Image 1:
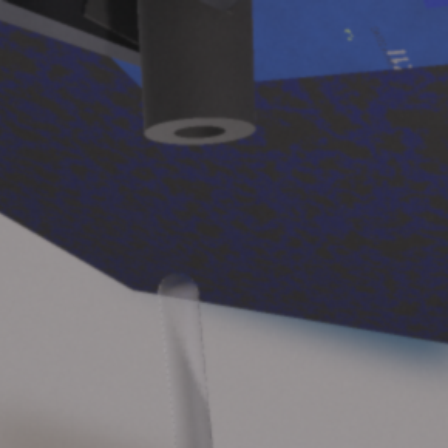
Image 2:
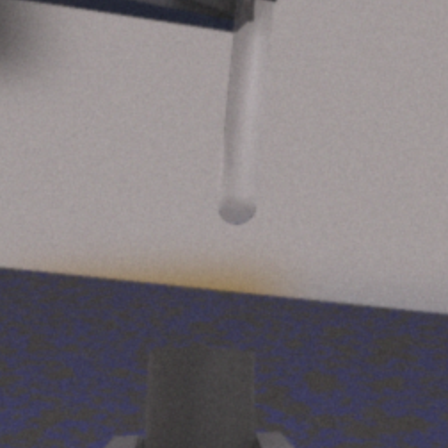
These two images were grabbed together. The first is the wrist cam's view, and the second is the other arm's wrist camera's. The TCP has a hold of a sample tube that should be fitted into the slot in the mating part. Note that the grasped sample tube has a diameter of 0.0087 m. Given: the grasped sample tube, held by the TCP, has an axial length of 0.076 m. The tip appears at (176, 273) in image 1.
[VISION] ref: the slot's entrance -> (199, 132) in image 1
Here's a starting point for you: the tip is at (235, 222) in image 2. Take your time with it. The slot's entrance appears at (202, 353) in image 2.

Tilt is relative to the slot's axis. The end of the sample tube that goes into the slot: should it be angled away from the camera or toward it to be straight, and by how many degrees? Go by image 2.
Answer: Away from the camera, 6°

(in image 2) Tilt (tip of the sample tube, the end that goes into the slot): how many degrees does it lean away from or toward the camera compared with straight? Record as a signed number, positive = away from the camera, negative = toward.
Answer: -6°

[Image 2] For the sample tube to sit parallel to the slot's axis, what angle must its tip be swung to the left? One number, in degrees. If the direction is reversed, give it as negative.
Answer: -4

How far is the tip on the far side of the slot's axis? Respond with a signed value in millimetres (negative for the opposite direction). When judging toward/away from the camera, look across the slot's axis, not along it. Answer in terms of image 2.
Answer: -3.7

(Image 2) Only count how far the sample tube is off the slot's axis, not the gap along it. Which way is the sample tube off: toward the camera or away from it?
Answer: Toward the camera, 3.7 mm.
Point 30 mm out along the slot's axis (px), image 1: (205, 281)
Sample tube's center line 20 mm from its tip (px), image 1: (185, 362)
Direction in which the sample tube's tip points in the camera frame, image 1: [-0.09, -0.96, -0.27]
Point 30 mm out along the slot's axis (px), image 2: (206, 217)
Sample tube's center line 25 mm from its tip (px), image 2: (244, 118)
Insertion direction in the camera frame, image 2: [-0.03, 0.99, -0.15]
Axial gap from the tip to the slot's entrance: 28.0 mm
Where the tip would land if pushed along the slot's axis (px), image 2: (231, 352)
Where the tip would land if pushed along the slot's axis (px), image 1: (169, 137)

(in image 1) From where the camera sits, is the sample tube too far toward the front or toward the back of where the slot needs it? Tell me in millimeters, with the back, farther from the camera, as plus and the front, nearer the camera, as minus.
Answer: +3.7 mm

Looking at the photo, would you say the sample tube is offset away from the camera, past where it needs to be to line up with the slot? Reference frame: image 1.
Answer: Yes
